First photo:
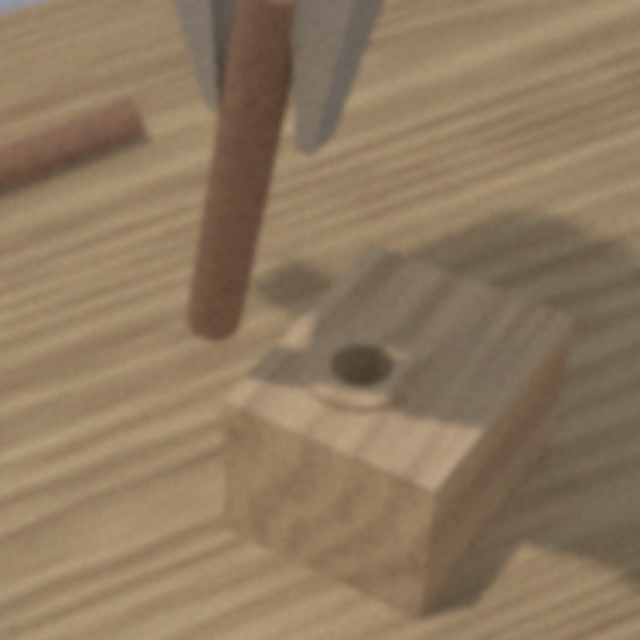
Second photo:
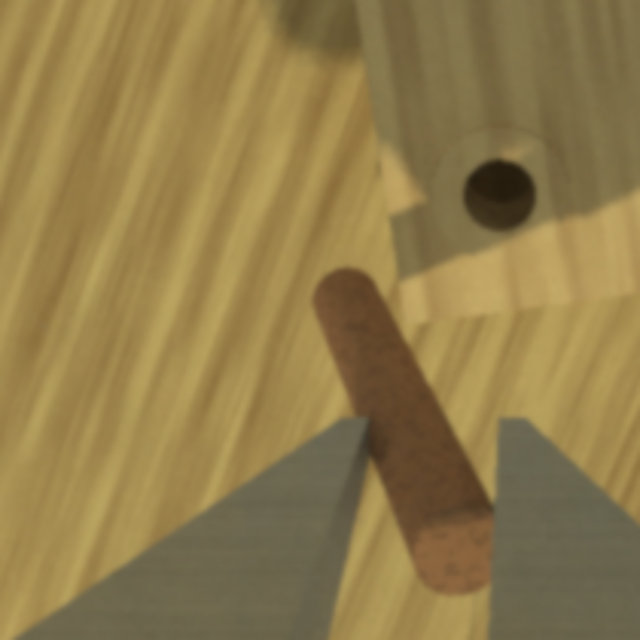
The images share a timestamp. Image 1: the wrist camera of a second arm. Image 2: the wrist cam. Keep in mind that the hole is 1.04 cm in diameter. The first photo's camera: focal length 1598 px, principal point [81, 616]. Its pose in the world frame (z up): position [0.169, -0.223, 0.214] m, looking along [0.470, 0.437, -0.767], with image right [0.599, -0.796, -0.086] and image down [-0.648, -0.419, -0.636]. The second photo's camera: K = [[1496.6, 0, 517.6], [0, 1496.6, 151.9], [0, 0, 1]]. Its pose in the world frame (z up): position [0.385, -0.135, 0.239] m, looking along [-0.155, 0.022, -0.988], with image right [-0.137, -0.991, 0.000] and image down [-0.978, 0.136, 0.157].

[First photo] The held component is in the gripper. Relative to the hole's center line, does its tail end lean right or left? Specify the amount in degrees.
8° right
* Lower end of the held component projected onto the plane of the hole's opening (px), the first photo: [214, 352]
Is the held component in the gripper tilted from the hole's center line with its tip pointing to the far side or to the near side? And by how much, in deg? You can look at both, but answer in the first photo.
13° to the far side
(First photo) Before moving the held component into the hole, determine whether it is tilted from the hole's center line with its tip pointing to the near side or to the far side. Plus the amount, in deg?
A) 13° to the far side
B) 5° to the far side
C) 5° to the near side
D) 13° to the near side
A
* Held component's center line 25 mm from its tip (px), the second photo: [376, 366]
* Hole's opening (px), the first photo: [361, 365]
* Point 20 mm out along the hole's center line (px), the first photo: [367, 268]
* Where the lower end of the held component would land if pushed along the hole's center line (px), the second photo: [351, 286]
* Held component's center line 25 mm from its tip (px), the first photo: [232, 219]
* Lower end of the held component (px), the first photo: [213, 318]
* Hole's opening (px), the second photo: [499, 195]
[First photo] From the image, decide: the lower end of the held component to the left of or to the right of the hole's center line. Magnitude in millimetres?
24 mm left
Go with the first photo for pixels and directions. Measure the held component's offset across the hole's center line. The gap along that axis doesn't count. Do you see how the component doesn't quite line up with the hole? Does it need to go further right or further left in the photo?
It needs to go further right.
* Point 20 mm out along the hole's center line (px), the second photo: [498, 224]
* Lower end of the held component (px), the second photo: [345, 299]
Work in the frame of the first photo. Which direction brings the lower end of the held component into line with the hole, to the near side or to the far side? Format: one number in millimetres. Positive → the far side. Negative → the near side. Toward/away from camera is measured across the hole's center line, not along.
-3
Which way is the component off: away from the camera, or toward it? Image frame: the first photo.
away
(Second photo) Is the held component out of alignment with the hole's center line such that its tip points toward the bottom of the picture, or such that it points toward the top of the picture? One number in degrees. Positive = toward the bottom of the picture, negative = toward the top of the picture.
-5
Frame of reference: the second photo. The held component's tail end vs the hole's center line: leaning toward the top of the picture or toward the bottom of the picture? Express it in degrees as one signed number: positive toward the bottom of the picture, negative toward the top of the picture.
5
